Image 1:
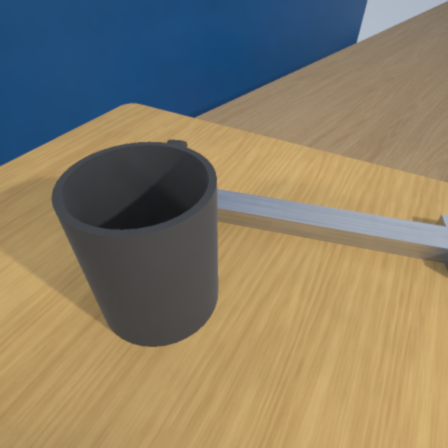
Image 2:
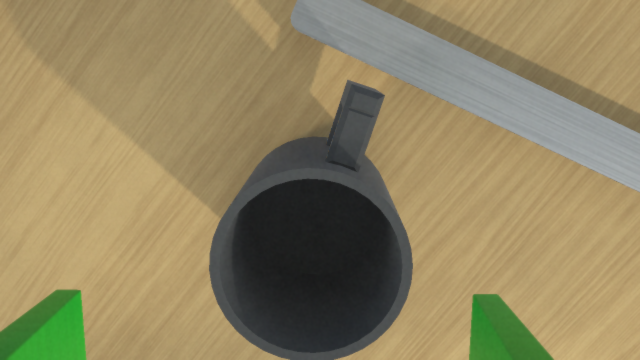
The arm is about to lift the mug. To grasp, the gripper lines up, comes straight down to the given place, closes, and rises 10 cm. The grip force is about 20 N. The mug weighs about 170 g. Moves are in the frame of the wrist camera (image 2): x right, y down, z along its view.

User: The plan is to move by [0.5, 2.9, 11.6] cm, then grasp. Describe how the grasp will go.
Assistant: It slips out as the fingers close.

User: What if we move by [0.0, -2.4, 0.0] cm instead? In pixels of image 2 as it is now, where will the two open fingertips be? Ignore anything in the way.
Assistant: [85, 228] and [469, 231]

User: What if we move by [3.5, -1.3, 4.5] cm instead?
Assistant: [276, 254] and [556, 256]
